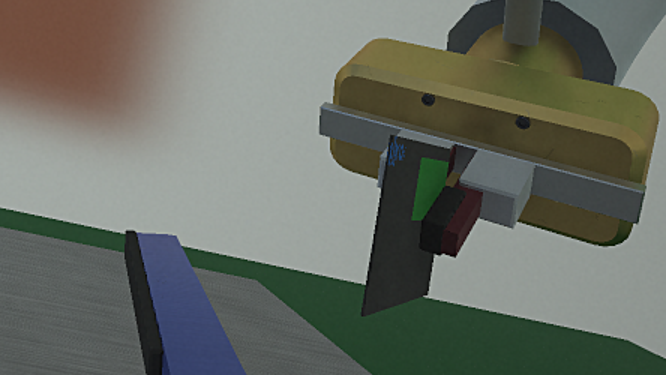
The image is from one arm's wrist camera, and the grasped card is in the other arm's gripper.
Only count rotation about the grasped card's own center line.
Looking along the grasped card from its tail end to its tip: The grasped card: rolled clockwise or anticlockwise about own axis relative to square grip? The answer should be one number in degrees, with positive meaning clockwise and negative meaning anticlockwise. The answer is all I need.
4
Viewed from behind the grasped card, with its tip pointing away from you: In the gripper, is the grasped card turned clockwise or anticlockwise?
clockwise
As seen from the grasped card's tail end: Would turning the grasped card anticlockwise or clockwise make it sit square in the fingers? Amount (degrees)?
4° anticlockwise
